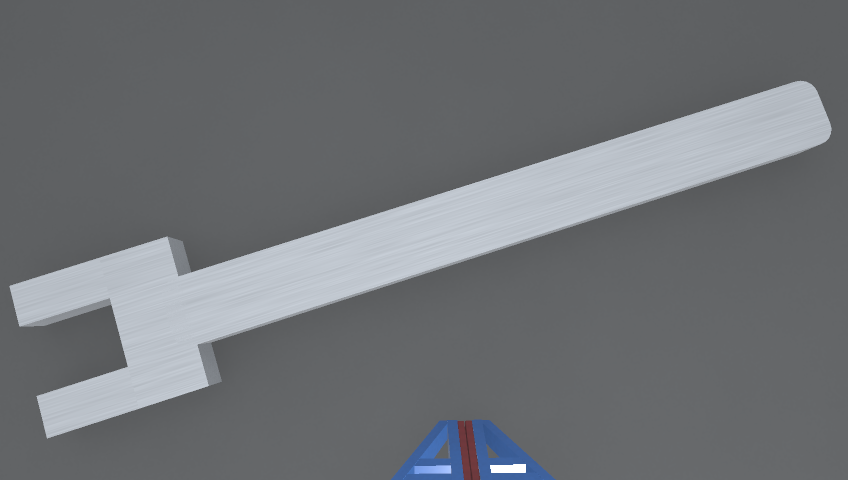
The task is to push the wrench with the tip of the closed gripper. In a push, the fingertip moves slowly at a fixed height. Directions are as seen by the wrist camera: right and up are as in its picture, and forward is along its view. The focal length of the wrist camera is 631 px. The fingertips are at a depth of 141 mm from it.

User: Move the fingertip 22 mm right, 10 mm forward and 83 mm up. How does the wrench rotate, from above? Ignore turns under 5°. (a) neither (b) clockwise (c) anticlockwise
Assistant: c

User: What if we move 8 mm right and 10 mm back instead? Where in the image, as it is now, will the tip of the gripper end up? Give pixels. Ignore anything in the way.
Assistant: (505, 442)
